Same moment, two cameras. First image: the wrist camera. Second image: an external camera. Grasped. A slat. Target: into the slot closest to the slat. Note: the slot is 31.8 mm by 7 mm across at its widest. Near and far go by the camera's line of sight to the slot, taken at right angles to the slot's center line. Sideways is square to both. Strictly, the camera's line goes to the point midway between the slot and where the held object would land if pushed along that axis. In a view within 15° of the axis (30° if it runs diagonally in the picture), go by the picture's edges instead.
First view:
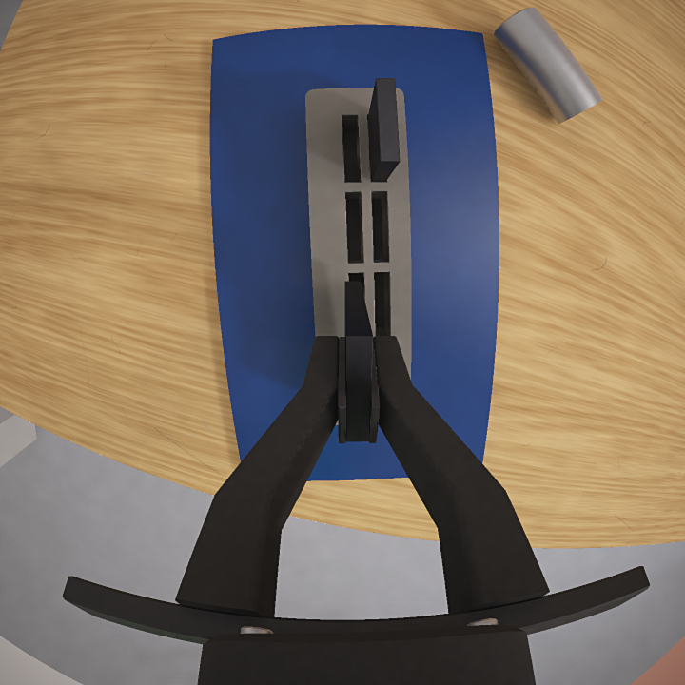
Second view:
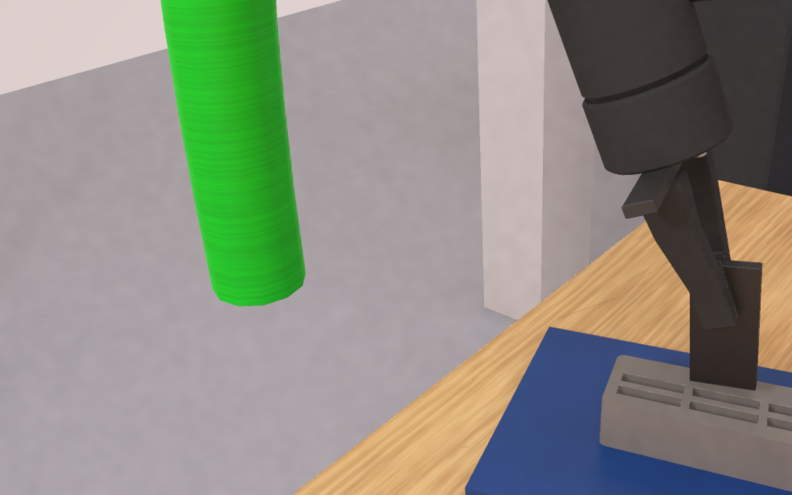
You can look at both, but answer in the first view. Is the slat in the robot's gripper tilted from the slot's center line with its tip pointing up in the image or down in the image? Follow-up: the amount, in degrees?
up, 5°

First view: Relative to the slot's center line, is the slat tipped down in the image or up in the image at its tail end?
down

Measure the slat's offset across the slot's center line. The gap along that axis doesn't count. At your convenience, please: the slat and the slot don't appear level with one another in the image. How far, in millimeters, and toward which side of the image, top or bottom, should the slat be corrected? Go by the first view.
Toward the top, 2.5 mm

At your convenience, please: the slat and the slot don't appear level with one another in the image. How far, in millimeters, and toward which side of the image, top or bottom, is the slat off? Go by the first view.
Toward the bottom, 2.5 mm

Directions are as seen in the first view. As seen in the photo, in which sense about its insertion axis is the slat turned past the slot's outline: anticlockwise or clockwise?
clockwise

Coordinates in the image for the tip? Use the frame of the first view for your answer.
(352, 316)

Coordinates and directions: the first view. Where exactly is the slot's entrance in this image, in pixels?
(357, 308)

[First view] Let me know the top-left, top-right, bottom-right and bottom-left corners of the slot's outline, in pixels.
(348, 273), (364, 272), (365, 341), (350, 342)

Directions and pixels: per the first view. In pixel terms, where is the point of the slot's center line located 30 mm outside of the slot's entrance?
(360, 321)

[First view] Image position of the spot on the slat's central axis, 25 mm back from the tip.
(354, 336)

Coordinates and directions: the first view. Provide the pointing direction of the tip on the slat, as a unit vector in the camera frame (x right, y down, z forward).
[0.00, -0.35, 0.94]

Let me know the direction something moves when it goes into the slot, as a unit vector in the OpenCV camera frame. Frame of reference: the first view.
[0.00, -0.26, 0.97]

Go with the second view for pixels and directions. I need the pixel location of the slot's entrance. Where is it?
(725, 397)

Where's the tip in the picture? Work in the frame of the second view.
(722, 382)

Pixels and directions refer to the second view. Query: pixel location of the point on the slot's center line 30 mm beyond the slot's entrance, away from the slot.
(733, 350)

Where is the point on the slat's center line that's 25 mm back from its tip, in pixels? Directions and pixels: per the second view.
(723, 341)

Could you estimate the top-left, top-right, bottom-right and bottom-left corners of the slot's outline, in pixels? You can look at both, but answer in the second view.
(694, 387), (759, 400), (758, 409), (692, 395)

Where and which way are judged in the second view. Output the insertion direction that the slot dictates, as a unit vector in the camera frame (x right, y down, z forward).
[0.07, 0.88, 0.47]

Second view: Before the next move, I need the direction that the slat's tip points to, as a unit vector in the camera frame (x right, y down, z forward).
[0.16, 0.89, 0.43]

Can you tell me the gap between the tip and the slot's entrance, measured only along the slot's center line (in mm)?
7.6 mm

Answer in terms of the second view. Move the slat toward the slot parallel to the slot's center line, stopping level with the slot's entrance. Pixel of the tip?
(721, 393)

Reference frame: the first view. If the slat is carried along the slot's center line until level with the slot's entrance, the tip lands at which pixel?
(351, 313)

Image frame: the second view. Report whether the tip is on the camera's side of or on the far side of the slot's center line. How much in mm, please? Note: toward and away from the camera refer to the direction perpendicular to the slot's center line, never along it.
far side, 2.5 mm

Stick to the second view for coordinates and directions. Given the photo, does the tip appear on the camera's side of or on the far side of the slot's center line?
far side
